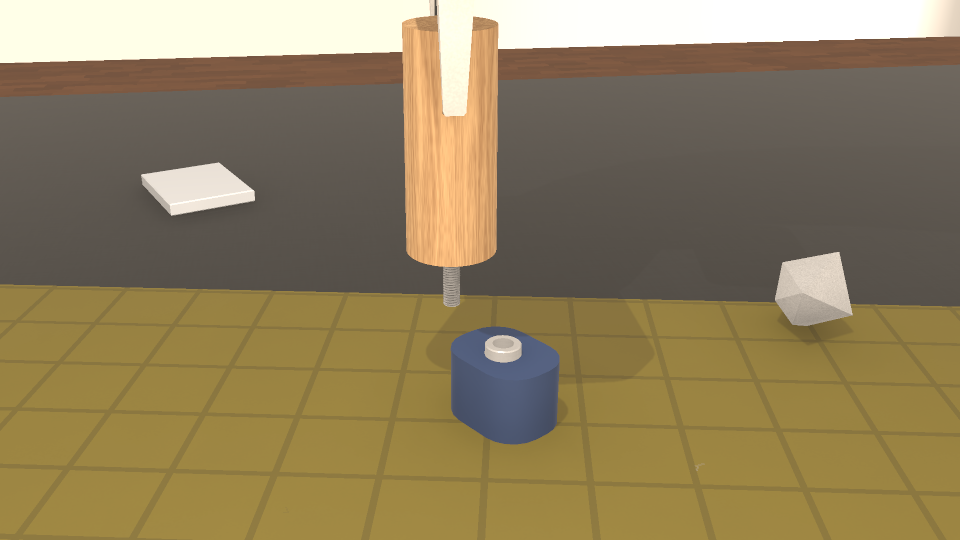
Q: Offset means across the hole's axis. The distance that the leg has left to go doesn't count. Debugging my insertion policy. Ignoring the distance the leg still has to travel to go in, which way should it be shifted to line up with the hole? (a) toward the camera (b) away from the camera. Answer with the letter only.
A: a

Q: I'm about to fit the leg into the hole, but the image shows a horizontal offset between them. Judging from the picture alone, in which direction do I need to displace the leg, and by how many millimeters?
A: Right, 17 mm.

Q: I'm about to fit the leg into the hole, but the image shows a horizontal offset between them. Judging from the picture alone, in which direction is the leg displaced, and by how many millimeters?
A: Left, 17 mm.
